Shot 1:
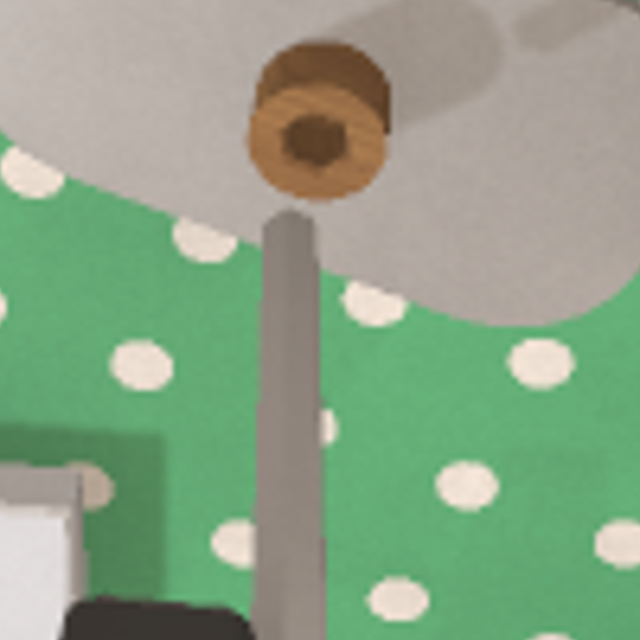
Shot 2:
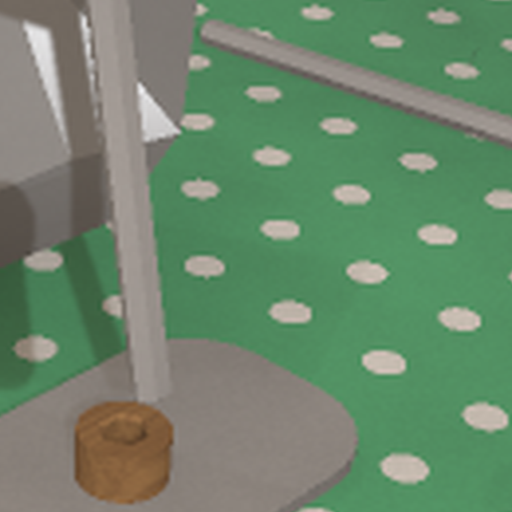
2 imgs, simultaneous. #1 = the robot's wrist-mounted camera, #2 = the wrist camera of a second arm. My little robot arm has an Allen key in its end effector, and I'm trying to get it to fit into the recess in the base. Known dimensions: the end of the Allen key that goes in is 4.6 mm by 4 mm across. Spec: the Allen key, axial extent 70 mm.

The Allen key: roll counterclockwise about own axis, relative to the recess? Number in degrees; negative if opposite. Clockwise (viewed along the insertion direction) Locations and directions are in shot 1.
-1
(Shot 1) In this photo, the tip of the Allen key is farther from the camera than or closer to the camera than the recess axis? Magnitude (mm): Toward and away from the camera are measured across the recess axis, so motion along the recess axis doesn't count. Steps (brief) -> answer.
Shot 1: tip at [290, 232], recess at [317, 143]
Shot 2: tip at [152, 395], recess at [124, 428]
Let g be the gap along the axis, d the offset away from shot 1's camera, and s the offset to the right in shot 1
s ≈ -1.0 mm
In shot 1 it looks 7.1 mm out along the axis: 0.58 g + 0.81 d = 7.1
In shot 2 it looks 3.9 mm out along the axis: 0.81 g - 0.28 d + 0.52 s = 3.9
Solving: g = 6.8 mm, d = 3.9 mm
Answer: farther, 3.9 mm
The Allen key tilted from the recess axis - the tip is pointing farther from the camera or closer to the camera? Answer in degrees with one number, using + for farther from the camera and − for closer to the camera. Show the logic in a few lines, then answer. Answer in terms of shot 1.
If it were straight, the Allen key would be seen about 38° from end-on
It's seen about 25° from end-on
Its tail end leans 38 - 25 = 13° closer to the camera, so its tip points farther from the camera
Answer: 13
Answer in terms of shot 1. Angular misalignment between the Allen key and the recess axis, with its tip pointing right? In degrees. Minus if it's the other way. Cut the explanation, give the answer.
-4
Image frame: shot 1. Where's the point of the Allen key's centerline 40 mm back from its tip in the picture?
[289, 520]
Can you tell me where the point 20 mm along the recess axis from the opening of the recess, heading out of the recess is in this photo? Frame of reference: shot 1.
[293, 305]
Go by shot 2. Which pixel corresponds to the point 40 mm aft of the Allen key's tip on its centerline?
[111, 44]
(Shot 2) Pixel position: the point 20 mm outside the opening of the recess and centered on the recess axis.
[132, 280]
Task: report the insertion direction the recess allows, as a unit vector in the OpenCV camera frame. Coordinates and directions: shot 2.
[-0.01, 0.81, 0.59]
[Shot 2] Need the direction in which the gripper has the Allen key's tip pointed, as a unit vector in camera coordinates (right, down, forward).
[0.14, 0.89, 0.43]
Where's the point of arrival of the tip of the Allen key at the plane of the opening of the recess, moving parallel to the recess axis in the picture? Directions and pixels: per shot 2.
[148, 444]
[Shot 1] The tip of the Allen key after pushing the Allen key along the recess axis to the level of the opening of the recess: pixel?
[298, 180]
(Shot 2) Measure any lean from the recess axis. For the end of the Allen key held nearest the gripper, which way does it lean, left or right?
left
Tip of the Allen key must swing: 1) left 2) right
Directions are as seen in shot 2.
1
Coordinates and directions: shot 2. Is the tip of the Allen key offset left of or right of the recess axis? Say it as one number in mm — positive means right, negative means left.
2.9
